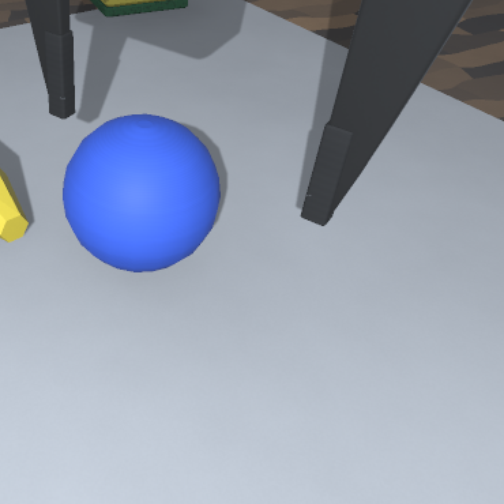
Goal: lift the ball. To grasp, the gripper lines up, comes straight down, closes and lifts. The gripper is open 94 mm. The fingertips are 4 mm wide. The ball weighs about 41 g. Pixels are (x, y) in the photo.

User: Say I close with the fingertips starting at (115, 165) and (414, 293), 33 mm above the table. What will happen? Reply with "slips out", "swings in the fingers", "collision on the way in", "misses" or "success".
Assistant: collision on the way in
